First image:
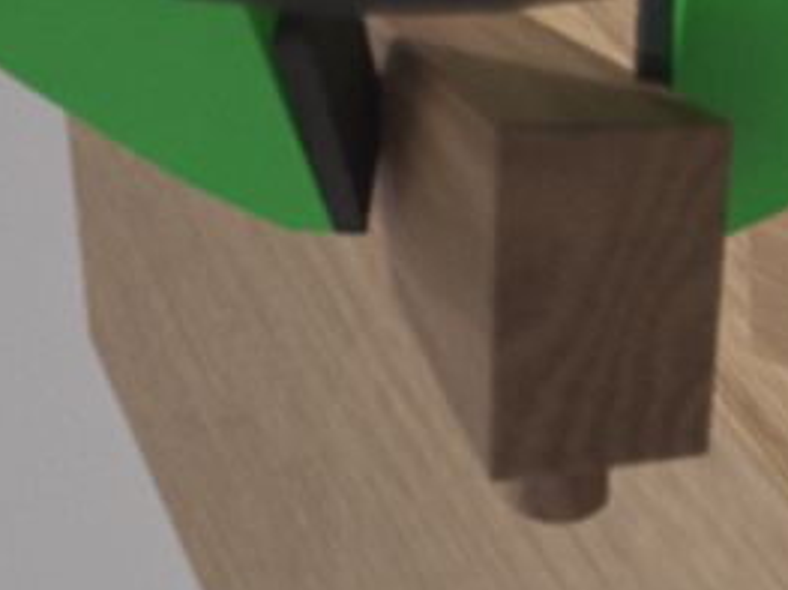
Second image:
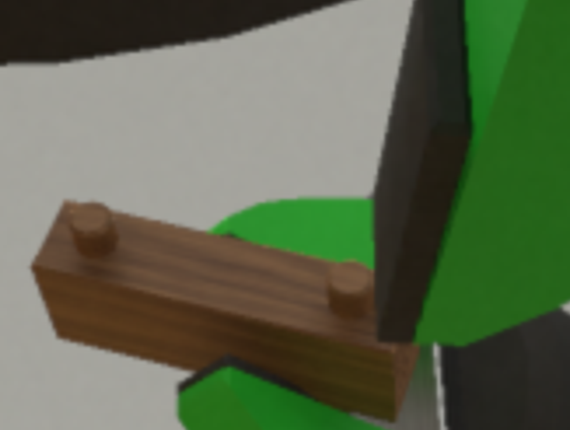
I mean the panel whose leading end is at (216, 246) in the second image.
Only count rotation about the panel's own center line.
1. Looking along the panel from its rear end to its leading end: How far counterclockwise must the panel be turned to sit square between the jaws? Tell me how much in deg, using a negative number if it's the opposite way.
-20
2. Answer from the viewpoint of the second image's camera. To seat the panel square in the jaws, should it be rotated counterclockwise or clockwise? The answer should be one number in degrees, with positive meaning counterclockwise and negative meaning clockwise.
20
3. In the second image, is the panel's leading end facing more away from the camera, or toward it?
toward
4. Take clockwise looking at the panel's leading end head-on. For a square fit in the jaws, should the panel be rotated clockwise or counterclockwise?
counterclockwise
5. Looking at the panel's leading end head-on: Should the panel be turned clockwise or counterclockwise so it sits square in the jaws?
counterclockwise
